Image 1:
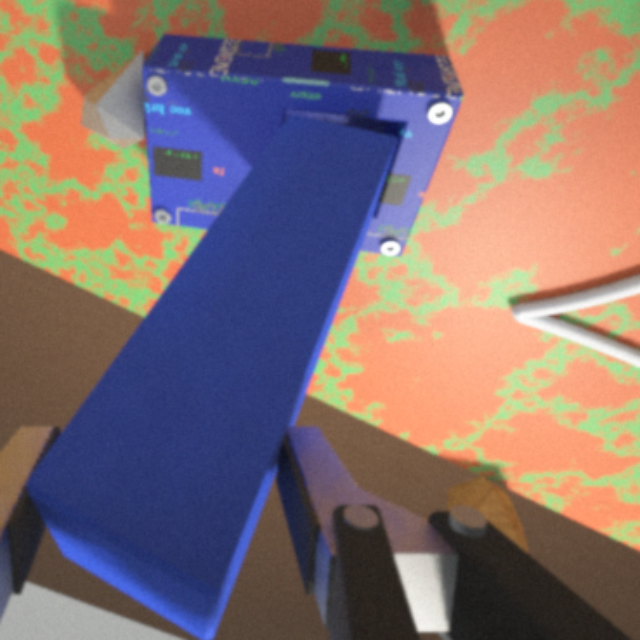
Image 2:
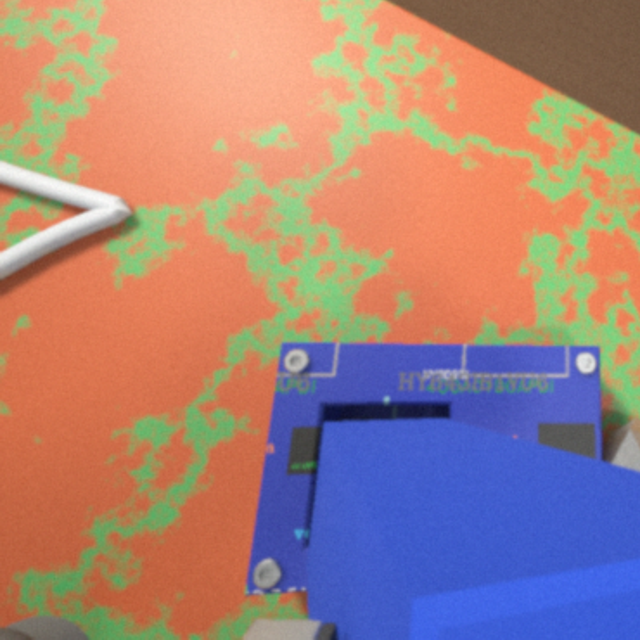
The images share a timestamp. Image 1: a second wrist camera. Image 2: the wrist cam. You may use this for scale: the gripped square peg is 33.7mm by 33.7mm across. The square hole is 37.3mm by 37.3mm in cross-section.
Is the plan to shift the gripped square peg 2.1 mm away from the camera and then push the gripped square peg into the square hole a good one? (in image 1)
Not yet. Swing the gripped square peg's back end 14.4° right, pivoting on its tip. Then make that move, and guide it straight in.

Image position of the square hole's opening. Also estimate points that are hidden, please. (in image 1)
(333,166)

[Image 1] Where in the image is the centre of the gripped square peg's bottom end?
(333,168)

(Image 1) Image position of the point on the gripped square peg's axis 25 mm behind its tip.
(311,210)

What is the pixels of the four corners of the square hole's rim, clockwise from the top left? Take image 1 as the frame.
(285,111), (404,123), (375,216), (272,202)

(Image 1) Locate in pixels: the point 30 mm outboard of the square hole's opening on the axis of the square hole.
(332,220)

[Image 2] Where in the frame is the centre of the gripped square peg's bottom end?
(380,483)

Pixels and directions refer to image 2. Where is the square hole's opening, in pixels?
(382,472)

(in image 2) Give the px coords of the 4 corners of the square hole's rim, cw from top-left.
(322,405), (450,404), (443,540), (305,548)

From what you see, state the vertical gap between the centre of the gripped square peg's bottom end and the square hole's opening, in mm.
4.3

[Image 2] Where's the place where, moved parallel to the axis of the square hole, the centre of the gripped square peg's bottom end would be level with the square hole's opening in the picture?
(382,480)

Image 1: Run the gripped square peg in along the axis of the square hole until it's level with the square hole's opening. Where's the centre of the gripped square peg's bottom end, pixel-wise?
(333,161)

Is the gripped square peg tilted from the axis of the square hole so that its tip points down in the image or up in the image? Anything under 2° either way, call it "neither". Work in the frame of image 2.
neither

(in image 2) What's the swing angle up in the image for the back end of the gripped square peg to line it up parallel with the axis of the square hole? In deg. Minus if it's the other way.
-1.0
